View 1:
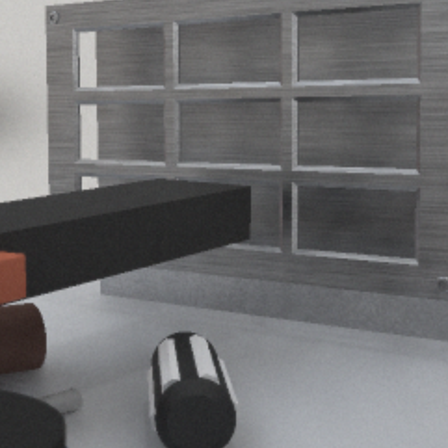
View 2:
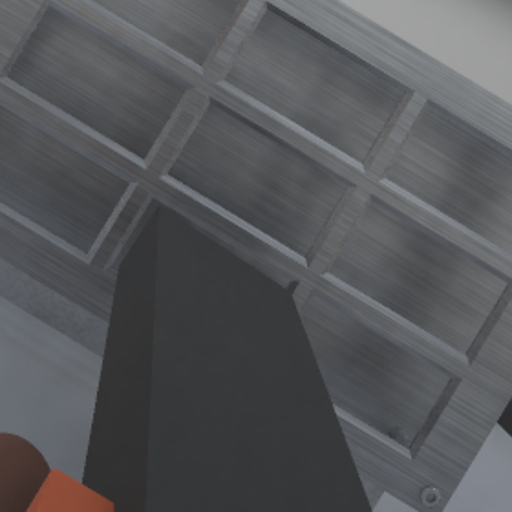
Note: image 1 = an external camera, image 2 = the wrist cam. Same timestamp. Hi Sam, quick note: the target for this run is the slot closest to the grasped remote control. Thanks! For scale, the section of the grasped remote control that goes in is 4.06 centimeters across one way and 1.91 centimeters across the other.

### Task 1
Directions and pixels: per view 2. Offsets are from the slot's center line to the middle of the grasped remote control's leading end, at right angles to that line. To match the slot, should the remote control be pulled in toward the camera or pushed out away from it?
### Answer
Pushed out
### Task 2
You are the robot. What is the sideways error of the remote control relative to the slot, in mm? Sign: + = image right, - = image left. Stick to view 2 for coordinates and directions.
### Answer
+1 mm
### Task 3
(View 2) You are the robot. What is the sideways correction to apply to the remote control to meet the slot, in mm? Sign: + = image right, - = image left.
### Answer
-1 mm
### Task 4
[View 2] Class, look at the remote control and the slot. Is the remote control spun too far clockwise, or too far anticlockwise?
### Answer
clockwise
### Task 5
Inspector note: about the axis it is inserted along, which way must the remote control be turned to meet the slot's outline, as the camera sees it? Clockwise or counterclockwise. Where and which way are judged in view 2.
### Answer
counterclockwise
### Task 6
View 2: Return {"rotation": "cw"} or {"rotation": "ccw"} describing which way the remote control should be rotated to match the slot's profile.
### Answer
{"rotation": "ccw"}
